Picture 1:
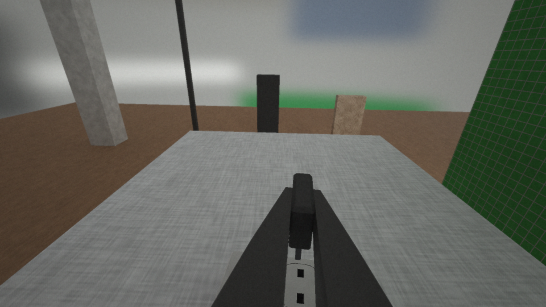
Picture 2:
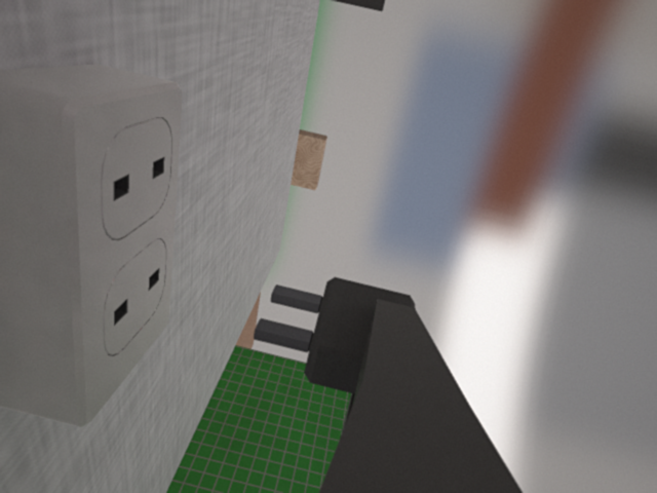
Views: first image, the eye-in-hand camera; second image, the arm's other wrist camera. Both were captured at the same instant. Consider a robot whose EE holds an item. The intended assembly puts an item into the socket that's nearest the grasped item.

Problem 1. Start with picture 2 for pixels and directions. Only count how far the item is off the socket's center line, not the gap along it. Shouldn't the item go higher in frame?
No
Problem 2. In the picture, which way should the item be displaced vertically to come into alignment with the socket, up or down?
Down
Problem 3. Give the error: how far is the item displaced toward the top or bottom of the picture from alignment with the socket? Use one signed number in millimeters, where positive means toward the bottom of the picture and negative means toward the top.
-5.1 mm
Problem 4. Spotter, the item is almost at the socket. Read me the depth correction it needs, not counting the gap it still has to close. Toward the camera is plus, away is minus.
-1.3 mm
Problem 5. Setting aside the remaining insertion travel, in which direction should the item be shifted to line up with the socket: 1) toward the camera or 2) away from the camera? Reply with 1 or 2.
2
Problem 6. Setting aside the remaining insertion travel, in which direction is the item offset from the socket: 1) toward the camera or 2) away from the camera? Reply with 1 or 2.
1
